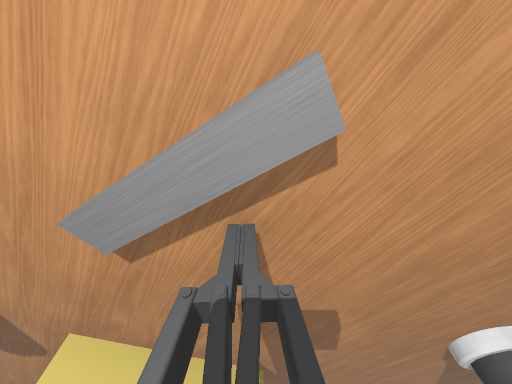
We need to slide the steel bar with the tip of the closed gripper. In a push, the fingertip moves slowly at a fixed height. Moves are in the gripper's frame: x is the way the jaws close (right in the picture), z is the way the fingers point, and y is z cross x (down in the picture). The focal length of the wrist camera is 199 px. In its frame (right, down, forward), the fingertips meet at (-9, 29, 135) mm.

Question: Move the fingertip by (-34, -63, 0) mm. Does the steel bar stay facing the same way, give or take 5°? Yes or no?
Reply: No

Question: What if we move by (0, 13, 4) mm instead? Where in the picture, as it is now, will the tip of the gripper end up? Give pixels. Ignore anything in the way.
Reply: (243, 243)

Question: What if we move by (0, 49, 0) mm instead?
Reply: (245, 277)

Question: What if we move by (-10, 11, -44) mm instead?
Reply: (220, 311)

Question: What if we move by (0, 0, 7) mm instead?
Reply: (242, 227)
